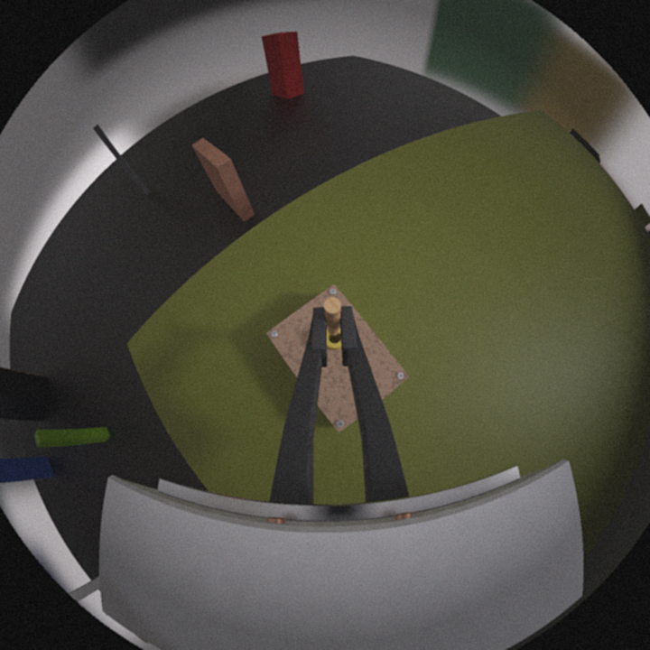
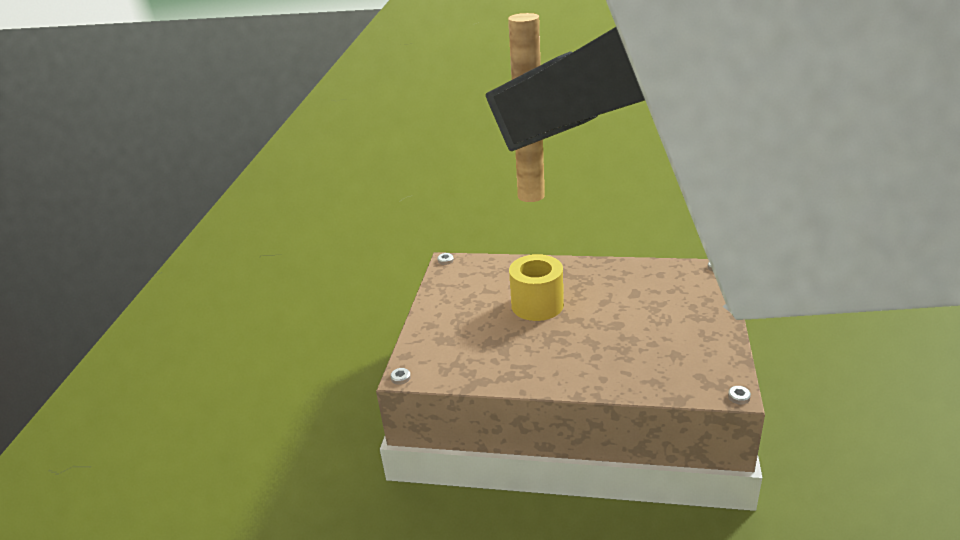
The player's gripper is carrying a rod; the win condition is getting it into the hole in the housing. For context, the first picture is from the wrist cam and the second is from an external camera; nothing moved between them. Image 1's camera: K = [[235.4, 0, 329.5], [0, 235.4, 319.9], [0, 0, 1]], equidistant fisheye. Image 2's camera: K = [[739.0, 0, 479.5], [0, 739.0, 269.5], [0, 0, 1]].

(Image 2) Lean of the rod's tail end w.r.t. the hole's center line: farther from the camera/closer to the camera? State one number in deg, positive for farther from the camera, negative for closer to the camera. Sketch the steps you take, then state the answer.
If it were straight, the rod would be seen about 63° from end-on
It's seen about 63° from end-on
Its tail end leans 63 - 63 = 0°
Final answer: 0

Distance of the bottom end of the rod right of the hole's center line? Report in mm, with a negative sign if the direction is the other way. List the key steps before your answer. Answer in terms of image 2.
Tip at (531, 195), hole at (535, 268)
Gap along the axis ≈ 24.5 mm
Pushed straight in, it lands at (534, 269)
Its miss has a component of 1.5 px left
Scale that way ≈ 3.39 px/mm
Offset = 1.5 / 3.39 = 0.4 mm
Final answer: -0.4

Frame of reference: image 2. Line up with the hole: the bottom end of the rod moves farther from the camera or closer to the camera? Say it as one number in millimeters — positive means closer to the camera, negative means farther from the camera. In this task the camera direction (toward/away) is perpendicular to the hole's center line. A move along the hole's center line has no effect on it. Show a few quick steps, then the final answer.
Tip at (531, 195), hole at (535, 268)
Gap along the axis ≈ 24.5 mm
Pushed straight in, it lands at (534, 269)
Its miss has a component of 0.9 px closer to the camera
Scale that way ≈ 1.84 px/mm
Offset = 0.9 / 1.84 = 0.5 mm
Final answer: -0.5
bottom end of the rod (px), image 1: (333, 329)
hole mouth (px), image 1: (334, 337)
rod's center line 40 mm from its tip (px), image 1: (332, 310)
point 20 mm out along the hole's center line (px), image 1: (334, 331)
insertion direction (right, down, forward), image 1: [0.02, 0.26, 0.96]
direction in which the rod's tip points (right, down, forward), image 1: [0.02, 0.26, 0.96]
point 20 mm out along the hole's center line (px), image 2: (533, 209)
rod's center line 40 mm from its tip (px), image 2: (525, 52)
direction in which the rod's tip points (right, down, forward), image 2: [0.08, 0.84, 0.54]
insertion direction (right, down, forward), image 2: [0.08, 0.84, 0.54]
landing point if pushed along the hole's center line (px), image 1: (333, 337)
